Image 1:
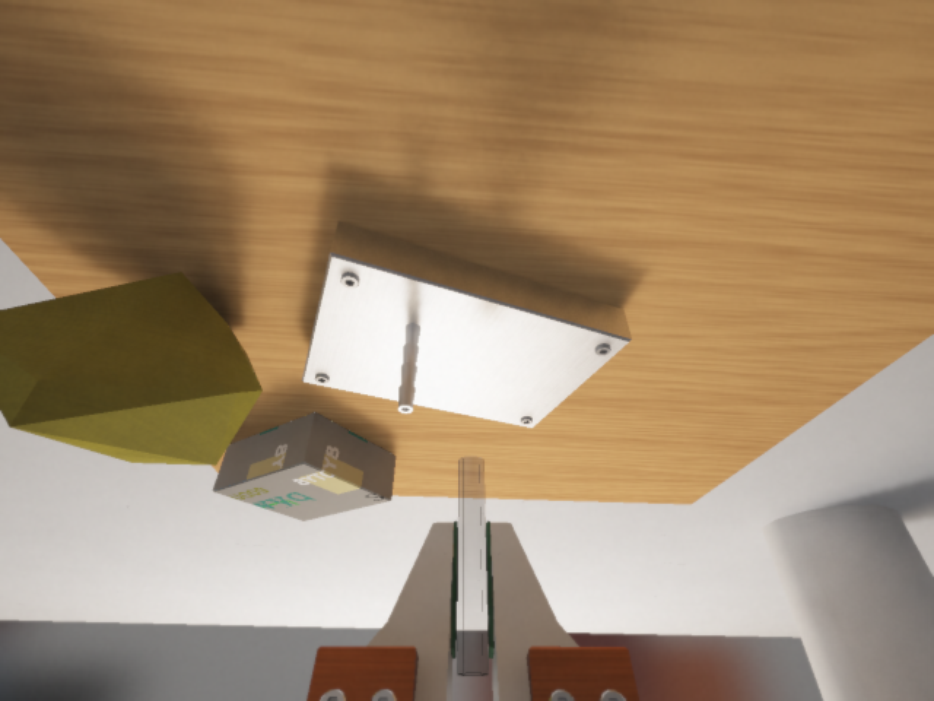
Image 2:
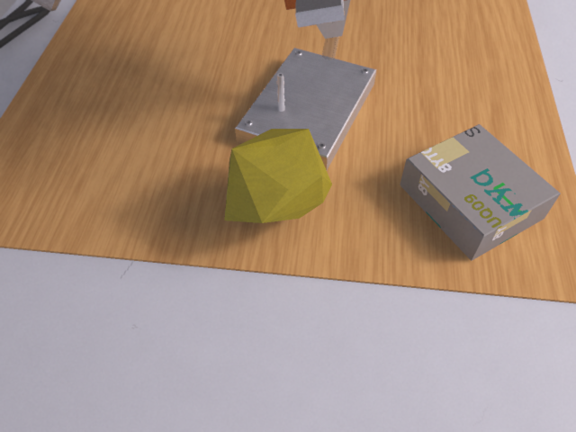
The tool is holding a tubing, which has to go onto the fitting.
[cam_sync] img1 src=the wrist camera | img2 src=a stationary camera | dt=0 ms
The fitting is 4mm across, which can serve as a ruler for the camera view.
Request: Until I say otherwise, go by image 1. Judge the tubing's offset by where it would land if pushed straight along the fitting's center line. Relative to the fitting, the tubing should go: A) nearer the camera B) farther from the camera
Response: A

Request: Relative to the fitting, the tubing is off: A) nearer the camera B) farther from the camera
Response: B

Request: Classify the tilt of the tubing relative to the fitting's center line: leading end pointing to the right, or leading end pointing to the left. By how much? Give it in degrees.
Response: 1° left

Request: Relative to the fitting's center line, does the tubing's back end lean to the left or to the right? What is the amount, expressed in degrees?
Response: 1° right

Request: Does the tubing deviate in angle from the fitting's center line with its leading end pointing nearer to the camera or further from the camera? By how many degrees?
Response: 7° nearer

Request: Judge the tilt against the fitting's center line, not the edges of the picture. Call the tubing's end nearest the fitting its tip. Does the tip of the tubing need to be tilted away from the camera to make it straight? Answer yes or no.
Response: yes

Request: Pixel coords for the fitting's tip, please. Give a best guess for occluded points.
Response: (405, 409)

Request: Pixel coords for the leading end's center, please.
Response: (471, 459)

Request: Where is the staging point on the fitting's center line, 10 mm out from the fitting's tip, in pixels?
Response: (401, 451)

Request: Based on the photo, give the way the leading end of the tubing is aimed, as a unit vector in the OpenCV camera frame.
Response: [0.00, -0.87, 0.50]

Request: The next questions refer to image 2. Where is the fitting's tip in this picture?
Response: (280, 74)

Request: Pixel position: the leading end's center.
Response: (328, 56)

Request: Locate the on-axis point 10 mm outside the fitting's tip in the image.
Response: (279, 58)

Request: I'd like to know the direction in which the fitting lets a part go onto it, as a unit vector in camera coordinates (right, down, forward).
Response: [0.01, 0.60, 0.80]

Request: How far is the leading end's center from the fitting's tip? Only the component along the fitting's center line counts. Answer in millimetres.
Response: 1.0 mm

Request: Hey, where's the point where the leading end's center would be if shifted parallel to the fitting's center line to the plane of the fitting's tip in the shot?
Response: (328, 57)

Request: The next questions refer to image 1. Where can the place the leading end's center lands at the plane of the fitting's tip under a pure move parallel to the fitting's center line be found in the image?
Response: (471, 456)
